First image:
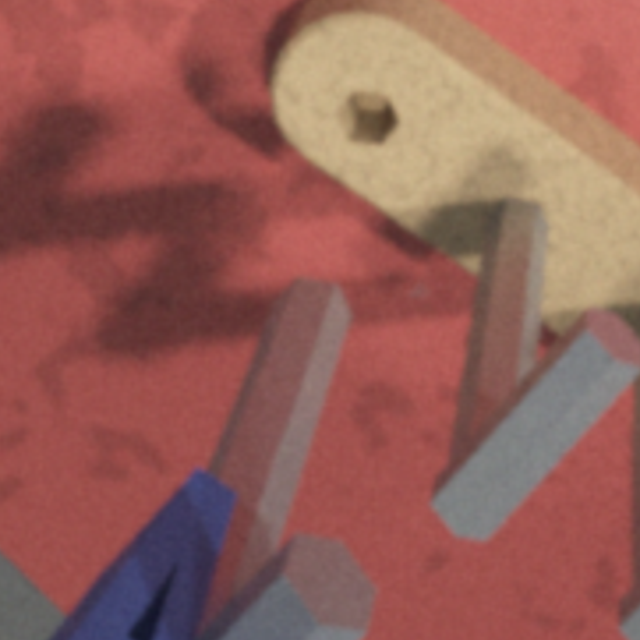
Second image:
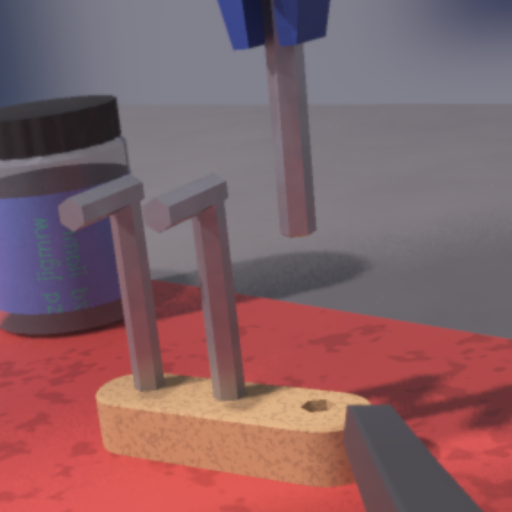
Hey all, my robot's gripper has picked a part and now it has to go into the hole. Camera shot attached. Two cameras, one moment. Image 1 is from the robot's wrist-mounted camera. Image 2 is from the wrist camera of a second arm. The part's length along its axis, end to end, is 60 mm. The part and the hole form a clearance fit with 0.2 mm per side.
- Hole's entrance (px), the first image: [367, 118]
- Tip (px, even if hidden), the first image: [313, 306]
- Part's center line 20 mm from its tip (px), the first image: [267, 434]
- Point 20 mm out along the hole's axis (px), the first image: [339, 202]
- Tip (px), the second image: [298, 233]
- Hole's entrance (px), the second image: [318, 405]
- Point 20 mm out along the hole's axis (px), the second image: [309, 318]
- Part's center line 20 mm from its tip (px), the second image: [291, 138]
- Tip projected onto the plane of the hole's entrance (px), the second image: [314, 404]
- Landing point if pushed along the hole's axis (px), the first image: [373, 124]

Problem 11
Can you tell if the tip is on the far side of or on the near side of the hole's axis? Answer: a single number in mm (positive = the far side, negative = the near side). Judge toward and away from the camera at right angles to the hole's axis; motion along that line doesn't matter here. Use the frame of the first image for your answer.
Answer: 0.6

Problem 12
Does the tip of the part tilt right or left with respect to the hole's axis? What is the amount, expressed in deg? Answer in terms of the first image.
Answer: Right, 1°

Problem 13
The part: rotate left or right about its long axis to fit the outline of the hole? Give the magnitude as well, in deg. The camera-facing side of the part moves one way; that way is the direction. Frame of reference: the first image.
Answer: Left, 2°
